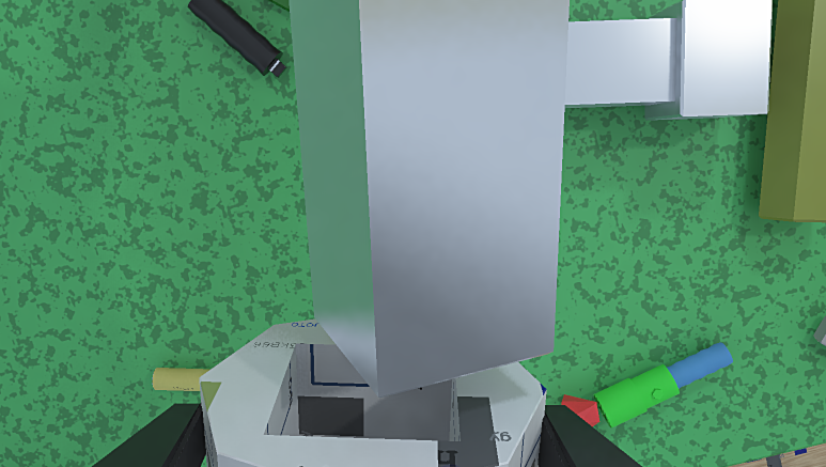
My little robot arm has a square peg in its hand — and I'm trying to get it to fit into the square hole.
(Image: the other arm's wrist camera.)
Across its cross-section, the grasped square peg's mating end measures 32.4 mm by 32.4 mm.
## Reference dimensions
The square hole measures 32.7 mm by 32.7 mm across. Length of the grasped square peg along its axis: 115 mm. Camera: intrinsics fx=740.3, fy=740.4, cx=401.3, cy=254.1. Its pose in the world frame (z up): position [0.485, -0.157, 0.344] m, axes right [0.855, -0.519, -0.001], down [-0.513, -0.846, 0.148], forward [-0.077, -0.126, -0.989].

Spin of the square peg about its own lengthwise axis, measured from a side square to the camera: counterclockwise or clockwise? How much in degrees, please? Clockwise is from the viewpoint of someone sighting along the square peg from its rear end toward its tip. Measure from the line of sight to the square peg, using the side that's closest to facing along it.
counterclockwise, 25°

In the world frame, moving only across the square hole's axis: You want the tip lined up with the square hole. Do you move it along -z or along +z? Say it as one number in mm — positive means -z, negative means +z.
-0.2

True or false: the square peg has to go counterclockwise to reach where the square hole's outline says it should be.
False.

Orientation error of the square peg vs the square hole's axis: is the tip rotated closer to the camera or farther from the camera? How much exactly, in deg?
0°

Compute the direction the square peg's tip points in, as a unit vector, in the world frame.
[-0.48, -0.85, -0.21]

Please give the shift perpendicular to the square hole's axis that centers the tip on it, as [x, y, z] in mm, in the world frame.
[-8.9, 5.6, 0.2]

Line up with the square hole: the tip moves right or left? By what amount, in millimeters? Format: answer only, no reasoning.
left, 10.5 mm

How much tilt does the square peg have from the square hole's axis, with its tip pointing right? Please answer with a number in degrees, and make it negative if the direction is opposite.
3

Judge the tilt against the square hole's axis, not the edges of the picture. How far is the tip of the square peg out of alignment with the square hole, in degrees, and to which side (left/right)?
3 degrees, right

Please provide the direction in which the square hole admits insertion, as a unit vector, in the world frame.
[-0.52, -0.83, -0.21]

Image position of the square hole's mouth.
(368, 386)

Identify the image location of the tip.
(426, 336)

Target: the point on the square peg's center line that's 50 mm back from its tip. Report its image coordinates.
(420, 53)

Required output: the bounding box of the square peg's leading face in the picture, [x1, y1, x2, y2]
[319, 291, 547, 397]

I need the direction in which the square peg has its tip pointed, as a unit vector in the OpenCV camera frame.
[0.03, 0.94, 0.35]

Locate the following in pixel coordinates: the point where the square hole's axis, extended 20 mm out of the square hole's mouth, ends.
(369, 288)

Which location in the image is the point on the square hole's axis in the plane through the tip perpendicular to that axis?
(369, 336)

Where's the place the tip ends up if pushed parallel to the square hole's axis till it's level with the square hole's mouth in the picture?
(425, 387)

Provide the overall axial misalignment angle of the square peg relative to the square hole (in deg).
3°
